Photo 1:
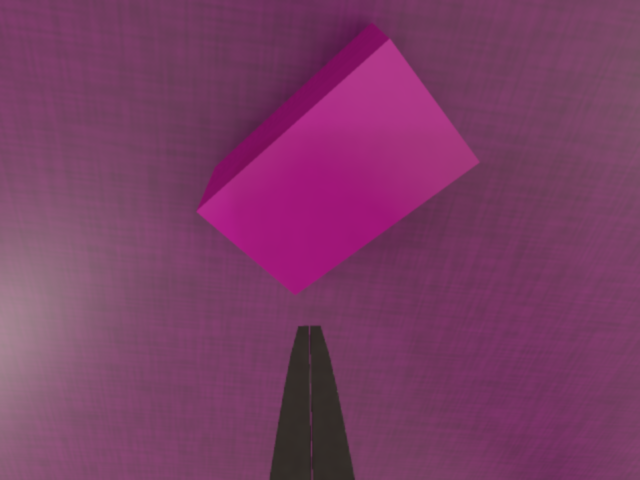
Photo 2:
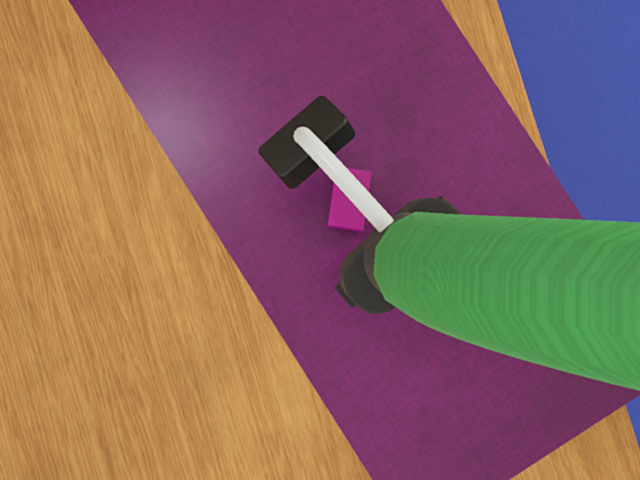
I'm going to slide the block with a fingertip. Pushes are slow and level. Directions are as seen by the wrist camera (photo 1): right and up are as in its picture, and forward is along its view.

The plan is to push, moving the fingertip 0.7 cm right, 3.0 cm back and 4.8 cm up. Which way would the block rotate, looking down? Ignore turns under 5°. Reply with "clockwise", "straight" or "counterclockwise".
clockwise
